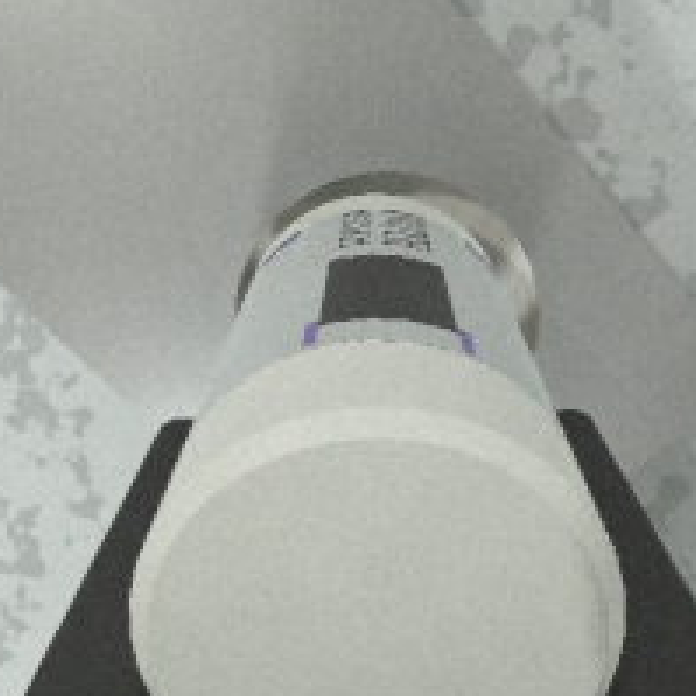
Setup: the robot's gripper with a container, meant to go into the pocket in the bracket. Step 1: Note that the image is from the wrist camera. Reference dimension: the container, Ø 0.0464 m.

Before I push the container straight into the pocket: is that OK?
Yes. It's lined up and straight, so slide it straight in.
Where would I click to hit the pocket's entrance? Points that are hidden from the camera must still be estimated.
(387, 324)
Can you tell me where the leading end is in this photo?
(375, 317)
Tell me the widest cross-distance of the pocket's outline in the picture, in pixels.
304 px
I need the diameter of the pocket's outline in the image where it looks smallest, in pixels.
287 px
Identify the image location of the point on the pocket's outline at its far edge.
(393, 460)
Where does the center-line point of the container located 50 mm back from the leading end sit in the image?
(375, 440)
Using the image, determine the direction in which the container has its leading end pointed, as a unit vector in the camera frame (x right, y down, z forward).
[0.01, -0.36, 0.93]
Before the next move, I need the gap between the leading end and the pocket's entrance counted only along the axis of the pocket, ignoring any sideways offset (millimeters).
0.5 mm
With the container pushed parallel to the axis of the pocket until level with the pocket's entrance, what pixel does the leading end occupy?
(375, 316)
